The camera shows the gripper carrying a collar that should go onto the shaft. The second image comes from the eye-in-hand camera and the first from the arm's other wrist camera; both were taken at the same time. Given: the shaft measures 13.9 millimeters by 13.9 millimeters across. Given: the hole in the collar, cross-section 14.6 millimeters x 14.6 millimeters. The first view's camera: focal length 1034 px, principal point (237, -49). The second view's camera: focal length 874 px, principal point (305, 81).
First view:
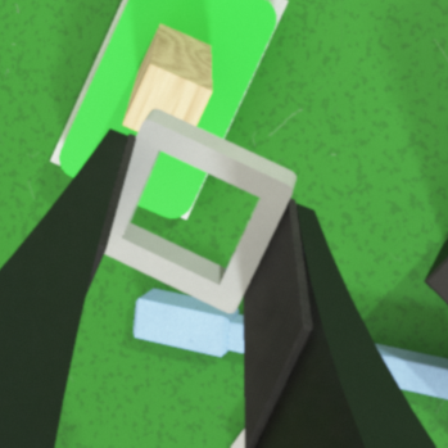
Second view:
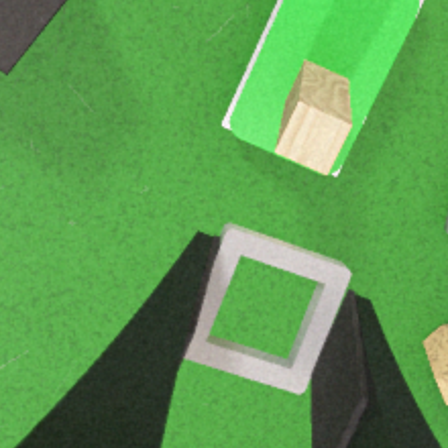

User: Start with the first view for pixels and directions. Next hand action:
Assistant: Tilt the collar's tail end 13° right and 9° up in the image, pivoting on its leading end. Shift the collar 6.6 mm left and 5.5 mm down in the image. Then push it straight on.
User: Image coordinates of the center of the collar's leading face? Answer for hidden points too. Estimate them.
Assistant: (196, 203)
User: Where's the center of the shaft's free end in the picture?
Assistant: (167, 108)
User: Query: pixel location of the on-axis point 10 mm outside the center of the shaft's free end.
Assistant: (165, 121)
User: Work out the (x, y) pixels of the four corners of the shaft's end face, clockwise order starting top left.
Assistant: (150, 64), (212, 91), (184, 151), (122, 124)
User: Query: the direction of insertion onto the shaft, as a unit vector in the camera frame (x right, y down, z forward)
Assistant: [-0.03, -0.11, 0.99]
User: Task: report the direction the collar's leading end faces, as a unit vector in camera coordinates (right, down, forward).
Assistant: [0.20, -0.26, 0.95]
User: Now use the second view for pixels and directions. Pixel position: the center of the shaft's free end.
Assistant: (313, 138)
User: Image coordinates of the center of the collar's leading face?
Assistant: (262, 304)
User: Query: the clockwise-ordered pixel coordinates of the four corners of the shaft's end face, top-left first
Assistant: (298, 101), (352, 125), (327, 175), (274, 152)
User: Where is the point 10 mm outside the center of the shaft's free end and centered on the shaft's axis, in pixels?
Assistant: (312, 152)
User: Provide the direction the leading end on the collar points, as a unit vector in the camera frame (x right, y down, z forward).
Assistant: [-0.20, -0.09, 0.98]
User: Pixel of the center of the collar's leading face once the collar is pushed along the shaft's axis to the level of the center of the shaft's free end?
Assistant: (285, 160)
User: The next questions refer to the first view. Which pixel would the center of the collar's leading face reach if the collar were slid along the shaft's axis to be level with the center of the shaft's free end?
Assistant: (199, 81)
